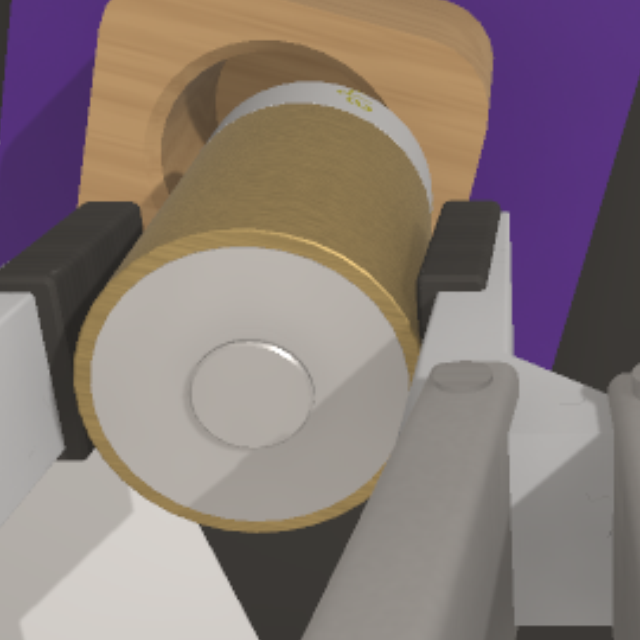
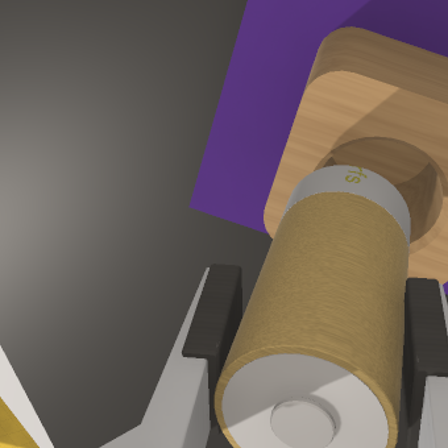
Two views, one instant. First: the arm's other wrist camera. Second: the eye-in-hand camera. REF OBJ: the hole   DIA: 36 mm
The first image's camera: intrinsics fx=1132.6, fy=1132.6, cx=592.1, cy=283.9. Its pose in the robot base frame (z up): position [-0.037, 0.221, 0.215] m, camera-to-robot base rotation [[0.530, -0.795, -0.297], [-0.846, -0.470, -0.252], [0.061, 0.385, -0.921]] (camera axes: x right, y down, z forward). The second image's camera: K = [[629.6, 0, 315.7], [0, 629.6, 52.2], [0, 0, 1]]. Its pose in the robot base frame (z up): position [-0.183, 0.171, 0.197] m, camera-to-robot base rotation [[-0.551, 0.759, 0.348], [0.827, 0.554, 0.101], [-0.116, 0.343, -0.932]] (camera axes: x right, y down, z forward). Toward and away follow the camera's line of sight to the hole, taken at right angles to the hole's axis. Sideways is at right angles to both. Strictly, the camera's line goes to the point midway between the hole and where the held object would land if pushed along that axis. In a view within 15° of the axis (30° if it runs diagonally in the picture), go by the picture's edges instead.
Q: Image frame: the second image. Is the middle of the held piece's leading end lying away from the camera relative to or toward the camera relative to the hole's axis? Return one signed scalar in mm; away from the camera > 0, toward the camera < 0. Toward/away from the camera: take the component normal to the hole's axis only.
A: -0.2
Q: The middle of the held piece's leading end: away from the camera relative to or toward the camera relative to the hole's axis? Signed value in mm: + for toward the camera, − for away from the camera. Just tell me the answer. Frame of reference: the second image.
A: +0.2
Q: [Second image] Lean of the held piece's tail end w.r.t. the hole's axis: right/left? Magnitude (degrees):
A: 3° left
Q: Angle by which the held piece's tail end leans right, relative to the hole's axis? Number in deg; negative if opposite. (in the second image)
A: -3
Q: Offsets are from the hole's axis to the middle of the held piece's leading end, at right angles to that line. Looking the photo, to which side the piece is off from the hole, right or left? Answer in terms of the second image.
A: Left
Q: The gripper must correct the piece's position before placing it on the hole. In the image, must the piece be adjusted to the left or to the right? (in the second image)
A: To the right
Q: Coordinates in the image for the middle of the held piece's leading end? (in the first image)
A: (317, 193)
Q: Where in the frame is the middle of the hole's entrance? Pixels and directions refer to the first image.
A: (277, 170)
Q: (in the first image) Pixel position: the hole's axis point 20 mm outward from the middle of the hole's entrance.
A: (249, 213)
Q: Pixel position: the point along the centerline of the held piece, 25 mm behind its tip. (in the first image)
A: (297, 255)
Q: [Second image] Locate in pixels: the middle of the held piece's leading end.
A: (347, 219)
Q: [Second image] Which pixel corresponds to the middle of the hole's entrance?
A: (378, 200)
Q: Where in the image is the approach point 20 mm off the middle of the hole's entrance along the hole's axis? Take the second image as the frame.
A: (376, 245)
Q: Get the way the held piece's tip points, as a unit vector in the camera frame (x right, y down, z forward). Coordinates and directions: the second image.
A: [0.17, -0.34, 0.93]
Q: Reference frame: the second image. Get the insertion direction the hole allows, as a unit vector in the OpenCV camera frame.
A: [0.12, -0.34, 0.93]
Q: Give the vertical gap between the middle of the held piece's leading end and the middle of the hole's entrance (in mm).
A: 10.6
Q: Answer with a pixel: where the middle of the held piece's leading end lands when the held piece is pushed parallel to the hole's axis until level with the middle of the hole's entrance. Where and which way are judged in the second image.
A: (350, 196)
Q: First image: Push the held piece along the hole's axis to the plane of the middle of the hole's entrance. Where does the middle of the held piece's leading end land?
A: (329, 171)
